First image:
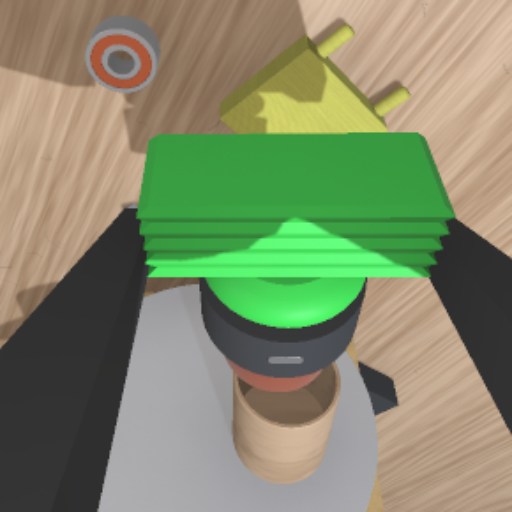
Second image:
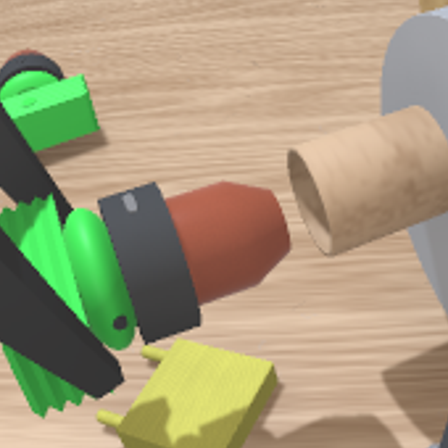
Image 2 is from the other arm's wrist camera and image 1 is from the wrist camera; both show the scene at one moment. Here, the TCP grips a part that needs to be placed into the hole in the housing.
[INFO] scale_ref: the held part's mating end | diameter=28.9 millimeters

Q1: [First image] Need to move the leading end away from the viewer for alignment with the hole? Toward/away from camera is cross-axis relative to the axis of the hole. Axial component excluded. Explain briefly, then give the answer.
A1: The first image: leading end at x=273, y=361, hole at x=286, y=376
The second image: leading end at x=278, y=220, hole at x=308, y=202
Let g be the gap along the axis, d the offset away from the first image's camera, and s the offset to the right in the first image
s ≈ -4.3 mm
In the first image it looks 3.3 mm out along the axis: 0.5 g + 0.87 d + 0.02 s = 3.3
In the second image it looks 9.4 mm out along the axis: 0.98 g + 0.16 d + 0.15 s = 9.4
Solving: g = 10.6 mm, d = -2.2 mm
Final answer: yes

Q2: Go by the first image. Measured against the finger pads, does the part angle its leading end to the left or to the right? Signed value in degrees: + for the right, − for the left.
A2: +1

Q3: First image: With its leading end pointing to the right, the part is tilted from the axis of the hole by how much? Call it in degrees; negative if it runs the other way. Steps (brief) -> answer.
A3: Leading end at x=273, y=361
50 mm back along its center line: x=283, y=250
If it were straight, that would be at x=284, y=242
The difference has a component of 0.4 px to the left
At about 4.47 px/mm, that's 0.4 / 4.47 = 0.1 mm
Its rear end leans asin(0.1 / 50) = 0° that way
Final answer: 0

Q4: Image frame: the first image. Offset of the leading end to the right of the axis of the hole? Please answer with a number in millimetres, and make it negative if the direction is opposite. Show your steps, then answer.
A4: Leading end at x=273, y=361, hole at x=286, y=376
Gap along the axis ≈ 10.6 mm
Pushed straight in, it lands at x=271, y=380
Its miss has a component of 14.7 px to the left
Scale that way ≈ 3.4 px/mm
Offset = 14.7 / 3.4 = 4.3 mm
Final answer: -4.3

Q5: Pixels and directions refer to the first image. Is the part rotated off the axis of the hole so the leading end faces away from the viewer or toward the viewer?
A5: away
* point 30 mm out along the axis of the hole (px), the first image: x=294, y=316
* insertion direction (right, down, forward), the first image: [0.02, 0.76, 0.65]
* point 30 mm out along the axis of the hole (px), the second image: x=206, y=240
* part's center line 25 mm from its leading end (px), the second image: x=189, y=250
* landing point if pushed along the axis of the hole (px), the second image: x=314, y=207

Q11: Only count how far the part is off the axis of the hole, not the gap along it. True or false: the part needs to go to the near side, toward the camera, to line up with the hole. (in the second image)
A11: False

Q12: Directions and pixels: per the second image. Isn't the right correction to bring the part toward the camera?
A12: No
